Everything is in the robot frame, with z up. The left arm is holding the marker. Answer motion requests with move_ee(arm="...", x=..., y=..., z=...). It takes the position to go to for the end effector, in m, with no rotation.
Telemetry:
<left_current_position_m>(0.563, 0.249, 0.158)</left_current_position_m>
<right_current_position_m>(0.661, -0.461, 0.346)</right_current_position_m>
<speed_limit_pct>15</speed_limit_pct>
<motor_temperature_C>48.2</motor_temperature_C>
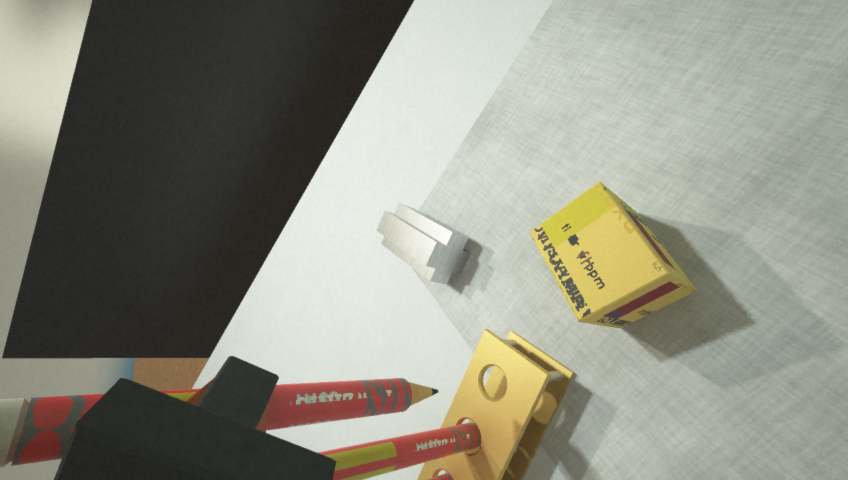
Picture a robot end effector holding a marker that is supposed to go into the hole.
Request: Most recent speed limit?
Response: 15%

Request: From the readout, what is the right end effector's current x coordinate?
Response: 0.661 m

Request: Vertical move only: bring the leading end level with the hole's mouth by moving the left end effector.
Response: move_ee(arm="left", x=0.563, y=0.249, z=0.114)
